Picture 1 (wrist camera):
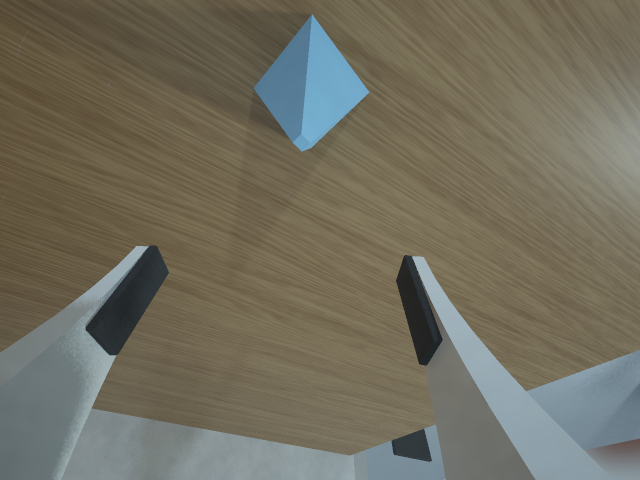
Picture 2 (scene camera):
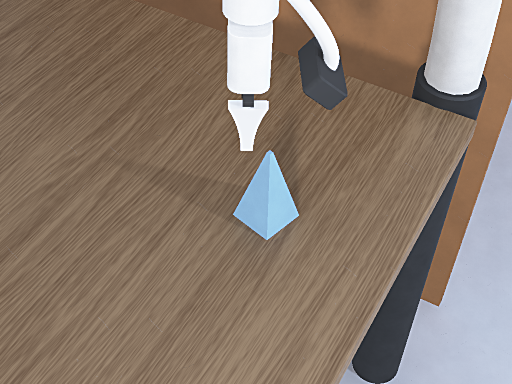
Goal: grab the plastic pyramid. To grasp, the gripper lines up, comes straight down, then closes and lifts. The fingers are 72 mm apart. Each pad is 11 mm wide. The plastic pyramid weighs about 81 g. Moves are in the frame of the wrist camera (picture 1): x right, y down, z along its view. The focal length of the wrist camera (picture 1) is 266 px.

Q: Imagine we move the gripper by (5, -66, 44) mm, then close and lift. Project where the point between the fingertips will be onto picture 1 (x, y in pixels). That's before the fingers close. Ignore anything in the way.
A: (306, 116)

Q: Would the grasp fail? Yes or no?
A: No

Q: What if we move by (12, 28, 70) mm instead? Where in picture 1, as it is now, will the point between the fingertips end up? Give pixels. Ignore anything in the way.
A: (321, 301)
